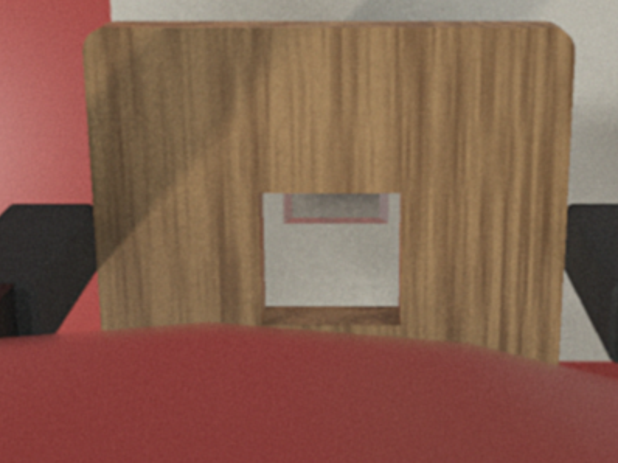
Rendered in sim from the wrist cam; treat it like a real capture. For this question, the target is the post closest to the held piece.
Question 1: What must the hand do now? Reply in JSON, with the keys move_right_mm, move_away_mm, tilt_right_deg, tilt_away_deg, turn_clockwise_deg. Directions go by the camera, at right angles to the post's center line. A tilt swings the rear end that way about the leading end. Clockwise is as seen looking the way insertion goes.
{"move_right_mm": -0.1, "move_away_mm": 0.1, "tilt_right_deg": 0, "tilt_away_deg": 0, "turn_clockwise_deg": 0}
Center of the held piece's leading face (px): [331, 243]
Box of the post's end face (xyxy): [291, 133, 379, 217]
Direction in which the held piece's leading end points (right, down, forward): [0.00, -0.25, 0.97]
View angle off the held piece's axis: 20°
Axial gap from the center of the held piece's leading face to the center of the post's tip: 26 mm
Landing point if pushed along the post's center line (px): [336, 175]
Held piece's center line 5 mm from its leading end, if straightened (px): [330, 260]
